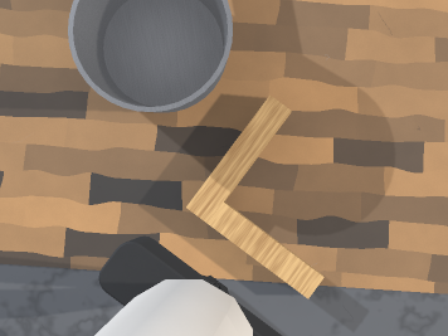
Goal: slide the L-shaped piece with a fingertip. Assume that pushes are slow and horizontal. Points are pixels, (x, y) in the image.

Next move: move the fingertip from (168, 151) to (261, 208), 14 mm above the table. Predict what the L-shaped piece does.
It slides along with almost no turn.
